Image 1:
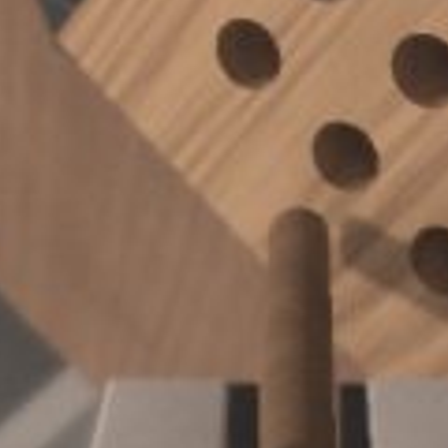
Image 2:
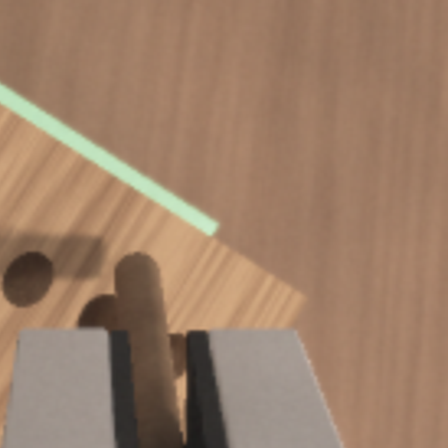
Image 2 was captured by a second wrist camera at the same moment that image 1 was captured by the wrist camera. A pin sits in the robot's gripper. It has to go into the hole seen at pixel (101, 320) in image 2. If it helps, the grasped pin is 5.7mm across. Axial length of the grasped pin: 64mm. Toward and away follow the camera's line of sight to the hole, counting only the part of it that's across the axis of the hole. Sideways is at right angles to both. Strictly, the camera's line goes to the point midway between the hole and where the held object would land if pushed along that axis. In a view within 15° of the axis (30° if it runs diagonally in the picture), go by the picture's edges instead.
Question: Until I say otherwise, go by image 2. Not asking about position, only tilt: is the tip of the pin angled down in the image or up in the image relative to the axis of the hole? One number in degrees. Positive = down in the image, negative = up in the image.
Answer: -19.5
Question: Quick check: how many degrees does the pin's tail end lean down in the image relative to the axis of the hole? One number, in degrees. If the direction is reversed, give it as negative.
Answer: 19.5
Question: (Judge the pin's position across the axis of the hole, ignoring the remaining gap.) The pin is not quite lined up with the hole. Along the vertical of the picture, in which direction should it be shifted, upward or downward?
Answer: Downward
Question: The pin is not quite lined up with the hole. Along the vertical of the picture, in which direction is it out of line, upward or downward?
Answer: Upward
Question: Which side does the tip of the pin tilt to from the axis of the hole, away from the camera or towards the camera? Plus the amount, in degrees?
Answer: away, 23.4 degrees
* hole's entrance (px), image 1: [345, 157]
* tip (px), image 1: [298, 232]
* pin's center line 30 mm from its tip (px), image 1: [298, 416]
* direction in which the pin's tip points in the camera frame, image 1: [0.00, -0.41, 0.91]
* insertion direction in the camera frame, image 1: [0.50, -0.35, 0.79]
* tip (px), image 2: [137, 272]
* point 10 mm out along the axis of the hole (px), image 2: [145, 353]
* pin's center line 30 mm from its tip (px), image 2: [149, 394]
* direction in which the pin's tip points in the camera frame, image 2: [-0.01, -0.27, 0.96]
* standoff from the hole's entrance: 3.4 mm
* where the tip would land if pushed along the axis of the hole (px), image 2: [122, 262]
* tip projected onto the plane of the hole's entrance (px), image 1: [316, 218]
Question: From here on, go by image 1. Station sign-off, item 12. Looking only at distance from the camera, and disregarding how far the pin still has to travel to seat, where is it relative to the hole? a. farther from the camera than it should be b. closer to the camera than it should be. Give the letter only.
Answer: a
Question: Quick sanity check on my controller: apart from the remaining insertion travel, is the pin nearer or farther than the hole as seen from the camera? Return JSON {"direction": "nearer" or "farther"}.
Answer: {"direction": "farther"}
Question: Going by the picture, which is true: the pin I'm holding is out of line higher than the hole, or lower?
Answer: lower
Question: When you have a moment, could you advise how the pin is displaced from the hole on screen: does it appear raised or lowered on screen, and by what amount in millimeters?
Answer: Lowered, 2.7 mm
